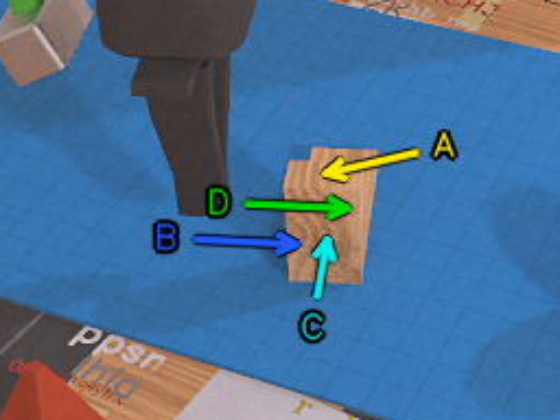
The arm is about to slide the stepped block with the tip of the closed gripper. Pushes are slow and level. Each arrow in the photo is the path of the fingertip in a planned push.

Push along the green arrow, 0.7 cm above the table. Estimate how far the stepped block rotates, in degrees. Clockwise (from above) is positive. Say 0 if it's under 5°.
45
